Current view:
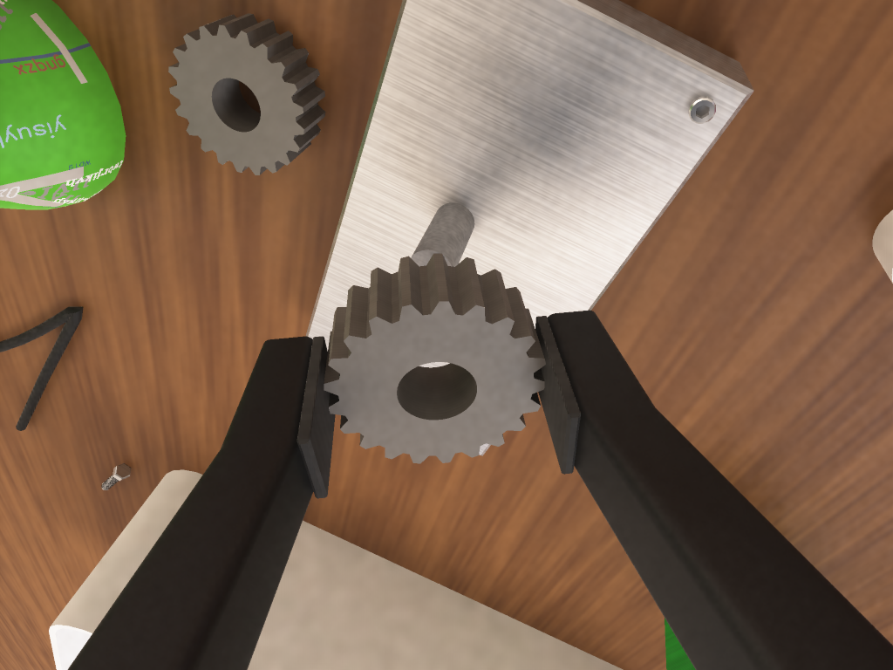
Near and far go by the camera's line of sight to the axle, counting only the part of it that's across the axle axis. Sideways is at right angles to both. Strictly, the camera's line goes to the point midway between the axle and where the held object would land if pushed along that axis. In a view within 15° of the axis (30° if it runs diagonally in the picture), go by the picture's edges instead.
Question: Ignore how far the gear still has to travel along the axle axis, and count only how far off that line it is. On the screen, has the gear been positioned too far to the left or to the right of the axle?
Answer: It has been positioned too far to the right.
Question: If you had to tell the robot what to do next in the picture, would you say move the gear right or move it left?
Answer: I'd say move it left.
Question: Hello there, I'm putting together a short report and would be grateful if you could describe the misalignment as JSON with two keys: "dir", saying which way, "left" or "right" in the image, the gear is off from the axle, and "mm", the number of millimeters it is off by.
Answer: {"dir": "right", "mm": 5.1}
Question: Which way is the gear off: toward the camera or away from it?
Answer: Toward the camera, 2.0 mm.
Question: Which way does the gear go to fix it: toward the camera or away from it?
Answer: Away from the camera, 2.0 mm.
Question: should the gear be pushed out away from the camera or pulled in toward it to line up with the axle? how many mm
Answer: pushed out away from the camera, 2.0 mm
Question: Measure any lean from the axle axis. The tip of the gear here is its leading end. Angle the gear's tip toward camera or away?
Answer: toward
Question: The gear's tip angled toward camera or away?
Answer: away
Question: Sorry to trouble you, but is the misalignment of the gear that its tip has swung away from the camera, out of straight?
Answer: Yes
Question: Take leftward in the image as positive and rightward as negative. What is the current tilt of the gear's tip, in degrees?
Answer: 17°
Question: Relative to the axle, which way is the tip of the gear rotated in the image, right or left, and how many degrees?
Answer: Left, 17 degrees
